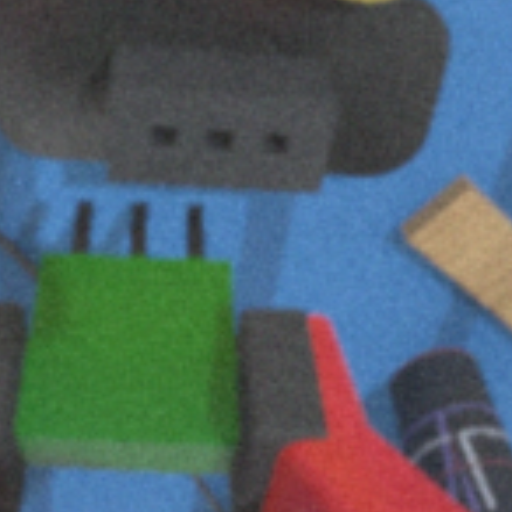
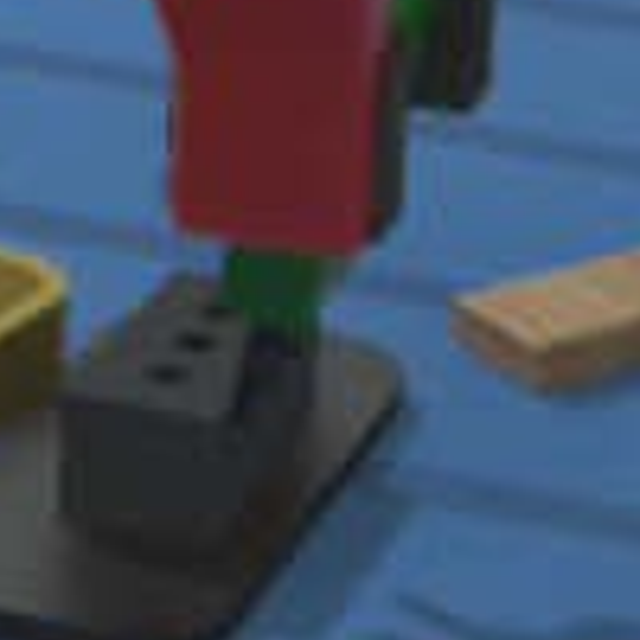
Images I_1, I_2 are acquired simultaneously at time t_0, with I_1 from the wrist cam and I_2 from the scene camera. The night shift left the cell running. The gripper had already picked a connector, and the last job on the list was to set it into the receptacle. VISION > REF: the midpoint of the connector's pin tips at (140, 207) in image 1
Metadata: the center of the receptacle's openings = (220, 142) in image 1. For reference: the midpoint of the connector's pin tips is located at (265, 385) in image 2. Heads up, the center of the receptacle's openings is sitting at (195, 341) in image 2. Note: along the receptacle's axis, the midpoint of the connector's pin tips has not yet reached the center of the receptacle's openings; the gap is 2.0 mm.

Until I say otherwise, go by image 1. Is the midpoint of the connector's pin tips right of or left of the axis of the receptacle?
Left
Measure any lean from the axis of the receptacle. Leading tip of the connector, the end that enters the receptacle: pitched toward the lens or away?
Toward the lens
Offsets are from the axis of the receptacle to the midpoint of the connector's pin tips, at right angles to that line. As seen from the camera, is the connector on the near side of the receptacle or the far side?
far
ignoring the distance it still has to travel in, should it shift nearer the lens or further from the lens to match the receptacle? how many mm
nearer the lens, 9.6 mm
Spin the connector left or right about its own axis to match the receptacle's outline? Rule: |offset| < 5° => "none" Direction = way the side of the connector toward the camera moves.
none
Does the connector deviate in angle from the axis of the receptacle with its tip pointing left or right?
Right
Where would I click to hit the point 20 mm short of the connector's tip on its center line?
(134, 320)
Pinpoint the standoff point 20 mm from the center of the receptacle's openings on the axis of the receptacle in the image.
(230, 231)
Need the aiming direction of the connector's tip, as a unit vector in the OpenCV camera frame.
[0.06, -0.72, 0.69]
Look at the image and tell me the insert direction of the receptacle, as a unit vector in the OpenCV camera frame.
[0.04, -0.59, 0.81]
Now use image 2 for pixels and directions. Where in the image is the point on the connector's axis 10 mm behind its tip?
(288, 293)
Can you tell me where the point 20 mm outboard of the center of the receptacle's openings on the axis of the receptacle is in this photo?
(205, 152)
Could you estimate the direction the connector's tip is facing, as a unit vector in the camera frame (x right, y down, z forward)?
[-0.23, 0.92, 0.31]
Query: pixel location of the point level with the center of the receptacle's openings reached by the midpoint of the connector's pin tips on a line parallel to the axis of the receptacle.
(264, 403)
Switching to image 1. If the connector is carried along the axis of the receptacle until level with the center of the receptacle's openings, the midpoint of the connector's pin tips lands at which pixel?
(140, 199)
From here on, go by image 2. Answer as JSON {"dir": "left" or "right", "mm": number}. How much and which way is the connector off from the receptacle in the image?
{"dir": "right", "mm": 7.1}
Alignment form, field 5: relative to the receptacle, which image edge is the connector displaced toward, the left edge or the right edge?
Right edge
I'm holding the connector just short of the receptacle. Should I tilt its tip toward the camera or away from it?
Toward the camera.
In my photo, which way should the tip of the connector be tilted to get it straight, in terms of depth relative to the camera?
Toward the camera
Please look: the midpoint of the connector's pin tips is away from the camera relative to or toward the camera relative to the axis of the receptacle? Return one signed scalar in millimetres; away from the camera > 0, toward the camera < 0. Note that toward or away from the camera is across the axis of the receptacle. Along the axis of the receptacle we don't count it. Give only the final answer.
-13.5
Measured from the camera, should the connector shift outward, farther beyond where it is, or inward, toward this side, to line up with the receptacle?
Outward
